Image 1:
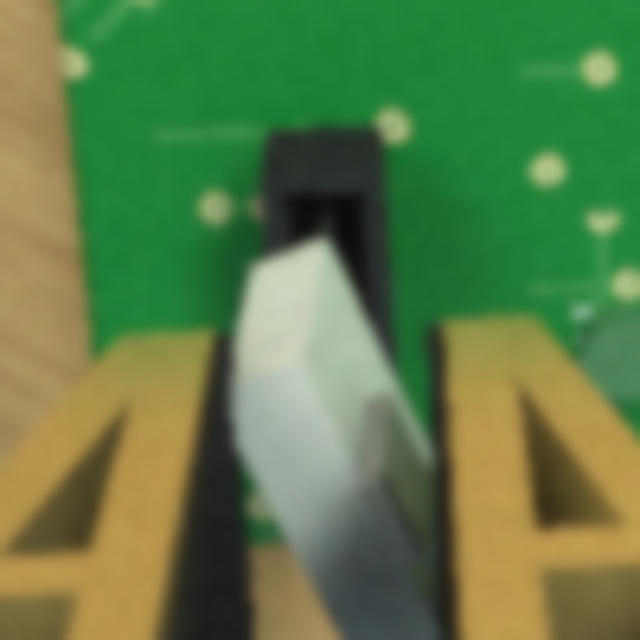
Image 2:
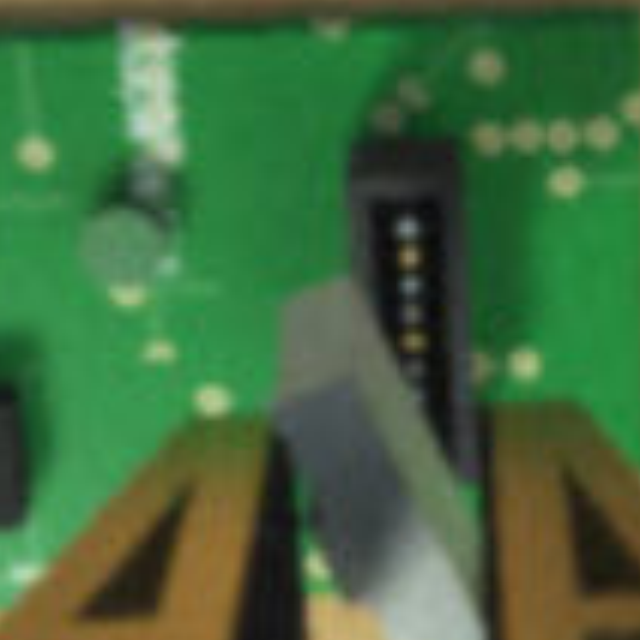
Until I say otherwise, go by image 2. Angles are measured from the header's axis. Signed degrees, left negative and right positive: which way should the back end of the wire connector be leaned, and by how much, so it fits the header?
-2°
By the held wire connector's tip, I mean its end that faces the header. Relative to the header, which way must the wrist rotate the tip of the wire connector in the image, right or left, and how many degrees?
Right, 2 degrees
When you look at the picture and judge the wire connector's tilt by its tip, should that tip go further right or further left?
The tip should go further right.
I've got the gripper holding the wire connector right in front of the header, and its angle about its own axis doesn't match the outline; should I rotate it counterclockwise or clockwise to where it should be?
Rotate it 21° clockwise.
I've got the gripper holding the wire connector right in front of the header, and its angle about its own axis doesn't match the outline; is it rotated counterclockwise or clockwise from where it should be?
It's rotated 21° counterclockwise from where it should be.
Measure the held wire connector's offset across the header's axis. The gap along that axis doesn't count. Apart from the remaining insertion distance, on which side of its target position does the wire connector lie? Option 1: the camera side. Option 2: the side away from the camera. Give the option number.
2
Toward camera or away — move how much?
1.3 mm toward the camera.
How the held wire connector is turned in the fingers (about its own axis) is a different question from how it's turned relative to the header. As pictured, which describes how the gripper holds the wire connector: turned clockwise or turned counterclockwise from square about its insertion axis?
It's held turned counterclockwise from square.
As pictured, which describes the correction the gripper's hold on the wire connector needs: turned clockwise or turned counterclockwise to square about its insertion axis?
It needs to be turned clockwise.
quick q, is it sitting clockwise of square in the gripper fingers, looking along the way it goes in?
no
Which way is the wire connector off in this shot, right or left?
It's off to the left.
